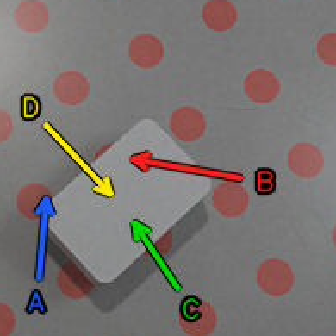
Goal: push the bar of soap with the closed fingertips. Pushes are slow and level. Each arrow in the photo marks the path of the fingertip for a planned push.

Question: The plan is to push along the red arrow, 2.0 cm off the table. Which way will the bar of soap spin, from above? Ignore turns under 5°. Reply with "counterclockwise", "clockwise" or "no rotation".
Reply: counterclockwise
